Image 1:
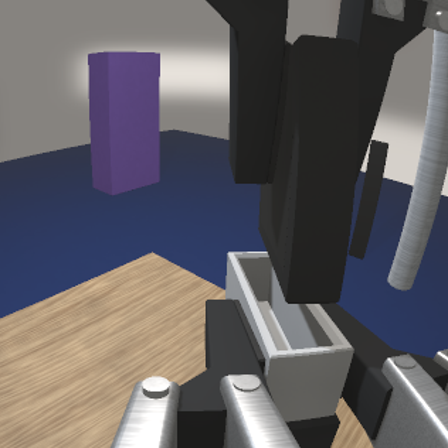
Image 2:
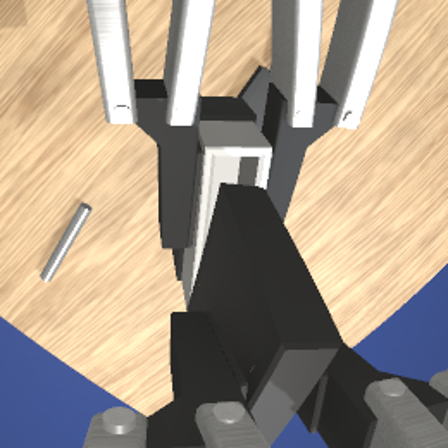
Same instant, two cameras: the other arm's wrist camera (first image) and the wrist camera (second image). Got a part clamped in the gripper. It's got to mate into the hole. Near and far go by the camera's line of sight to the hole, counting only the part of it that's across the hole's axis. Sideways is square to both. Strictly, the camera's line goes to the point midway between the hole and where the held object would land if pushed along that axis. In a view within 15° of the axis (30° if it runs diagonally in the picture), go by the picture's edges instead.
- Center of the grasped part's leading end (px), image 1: (289, 259)
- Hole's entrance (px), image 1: (276, 288)
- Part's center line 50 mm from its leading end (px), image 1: (297, 74)
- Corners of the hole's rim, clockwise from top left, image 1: (237, 254), (272, 254), (336, 341), (281, 347)
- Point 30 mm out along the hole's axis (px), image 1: (284, 179)
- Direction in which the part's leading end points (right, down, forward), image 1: [0.00, 0.97, 0.23]
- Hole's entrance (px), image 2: (226, 243)
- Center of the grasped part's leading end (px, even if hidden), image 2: (217, 268)
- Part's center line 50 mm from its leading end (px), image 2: (256, 420)
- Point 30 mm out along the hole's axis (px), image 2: (250, 316)
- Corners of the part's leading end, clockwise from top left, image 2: (222, 184), (259, 187), (212, 331), (182, 330)
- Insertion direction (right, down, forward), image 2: [0.00, -0.53, 0.85]
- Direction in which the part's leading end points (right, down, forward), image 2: [0.00, -0.53, 0.85]
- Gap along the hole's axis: 7 mm
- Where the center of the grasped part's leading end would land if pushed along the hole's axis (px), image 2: (213, 252)
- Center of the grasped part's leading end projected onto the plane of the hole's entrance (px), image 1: (286, 283)

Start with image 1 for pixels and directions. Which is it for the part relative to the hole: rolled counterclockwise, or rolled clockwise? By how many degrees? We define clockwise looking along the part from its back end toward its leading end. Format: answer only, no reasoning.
Clockwise, 7°

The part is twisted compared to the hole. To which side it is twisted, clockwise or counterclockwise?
Clockwise

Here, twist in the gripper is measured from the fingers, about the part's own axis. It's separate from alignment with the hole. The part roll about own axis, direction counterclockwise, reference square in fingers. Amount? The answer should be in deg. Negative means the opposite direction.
-7

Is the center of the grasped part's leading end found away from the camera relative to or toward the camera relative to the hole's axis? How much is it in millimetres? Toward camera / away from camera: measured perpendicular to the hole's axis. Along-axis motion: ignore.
Away, 4 mm

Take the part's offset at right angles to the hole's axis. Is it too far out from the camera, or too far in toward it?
Too far out from the camera, 4 mm.
